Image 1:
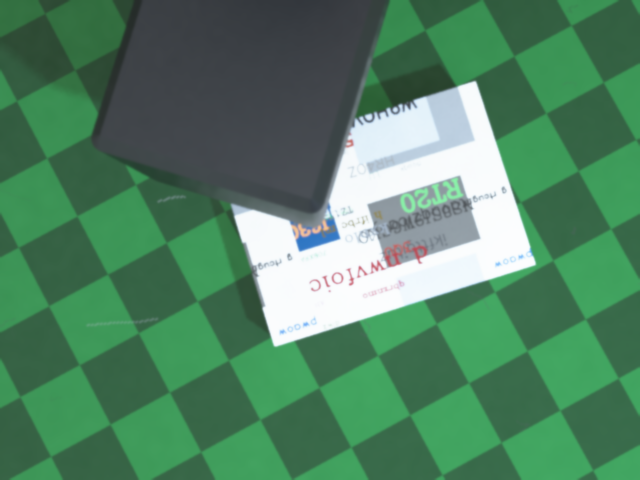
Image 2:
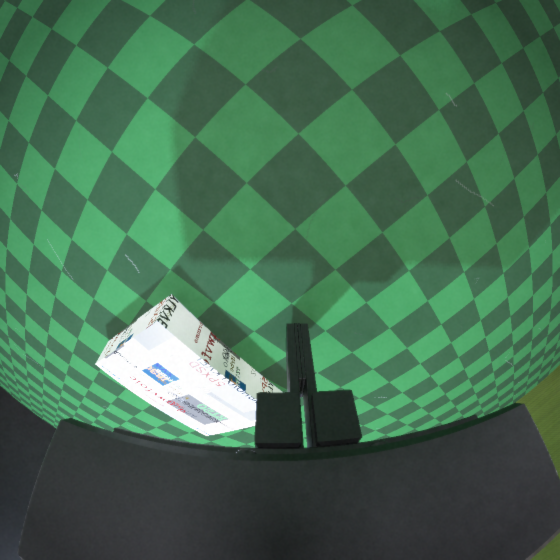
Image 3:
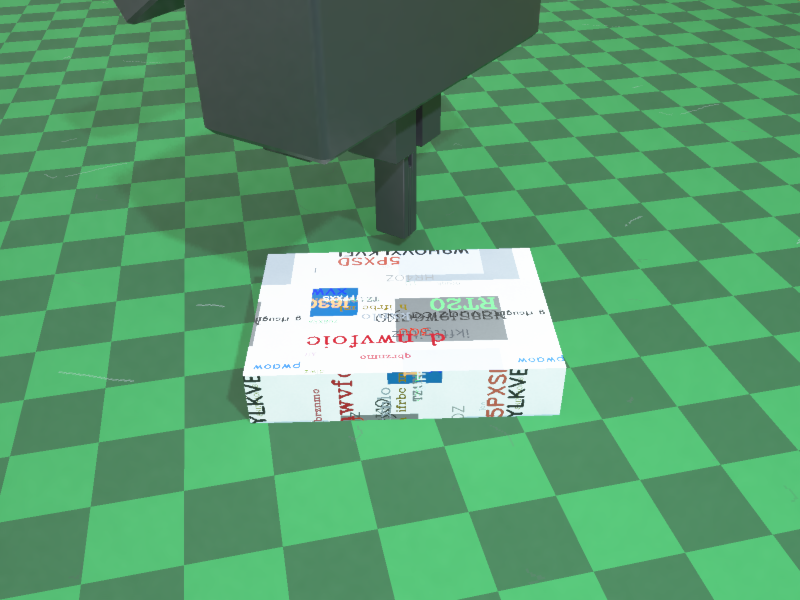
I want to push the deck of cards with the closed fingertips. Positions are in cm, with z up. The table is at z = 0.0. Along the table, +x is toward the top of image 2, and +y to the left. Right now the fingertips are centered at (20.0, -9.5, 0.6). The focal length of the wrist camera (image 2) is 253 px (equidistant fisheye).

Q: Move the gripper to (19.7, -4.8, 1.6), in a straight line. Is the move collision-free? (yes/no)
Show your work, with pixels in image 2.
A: Path of the gripper's tip: (296, 333) to (192, 353)
Height above the table: 0.6 cm to 1.6 cm
After 3.6 cm, a finger hits the deck of cards at (212, 358).
Answer: no

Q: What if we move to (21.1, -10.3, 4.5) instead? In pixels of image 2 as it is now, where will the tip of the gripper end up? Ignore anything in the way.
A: (330, 392)

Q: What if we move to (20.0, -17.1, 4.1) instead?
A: (466, 376)

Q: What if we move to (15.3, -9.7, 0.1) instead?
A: (295, 381)

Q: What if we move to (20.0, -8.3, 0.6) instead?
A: (269, 333)

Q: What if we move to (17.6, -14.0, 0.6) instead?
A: (374, 360)
